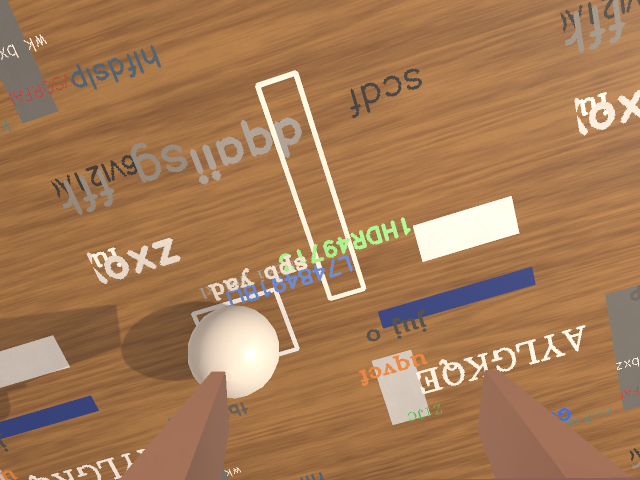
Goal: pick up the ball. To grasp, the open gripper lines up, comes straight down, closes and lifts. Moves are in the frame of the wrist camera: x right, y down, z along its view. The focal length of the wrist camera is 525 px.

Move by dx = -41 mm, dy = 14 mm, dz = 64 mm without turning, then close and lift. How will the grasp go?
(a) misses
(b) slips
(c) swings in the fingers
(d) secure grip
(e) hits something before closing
a

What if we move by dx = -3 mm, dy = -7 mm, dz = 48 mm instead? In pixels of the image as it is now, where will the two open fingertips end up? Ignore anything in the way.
(243, 335) and (426, 334)

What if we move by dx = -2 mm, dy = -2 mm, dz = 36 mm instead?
(240, 359) and (437, 358)
